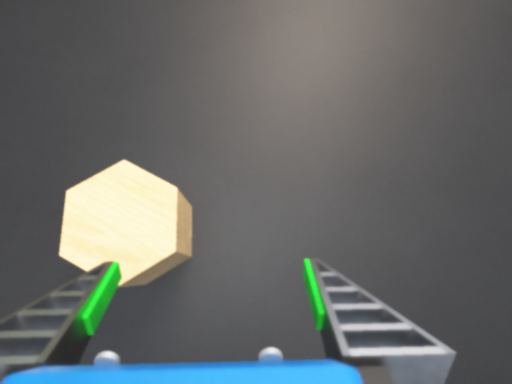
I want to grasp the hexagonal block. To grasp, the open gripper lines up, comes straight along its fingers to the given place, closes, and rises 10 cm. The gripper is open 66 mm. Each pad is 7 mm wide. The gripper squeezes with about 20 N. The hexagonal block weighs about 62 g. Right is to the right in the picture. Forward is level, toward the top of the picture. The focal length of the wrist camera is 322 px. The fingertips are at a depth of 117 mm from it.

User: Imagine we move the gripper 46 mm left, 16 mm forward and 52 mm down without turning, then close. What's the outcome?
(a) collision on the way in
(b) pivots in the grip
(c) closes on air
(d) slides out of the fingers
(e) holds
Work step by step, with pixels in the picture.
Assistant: Open fingertips: (71, 239) and (198, 237)
Their height above the table: 23 mm
Way in: clear.
The fingers overlap it by 32 mm from their tips.
Width at the pads: 51 mm
Once gripped, the pads press on it head-on.
Weight: about 62 g
Center of mass: (135, 227)
The pads can hold that.
Answer: e

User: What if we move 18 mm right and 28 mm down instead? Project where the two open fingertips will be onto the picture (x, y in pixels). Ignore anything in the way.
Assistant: (184, 270) and (331, 268)

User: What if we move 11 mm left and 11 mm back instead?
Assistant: (85, 300) and (274, 297)

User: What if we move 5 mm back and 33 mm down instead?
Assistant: (147, 281) and (291, 279)
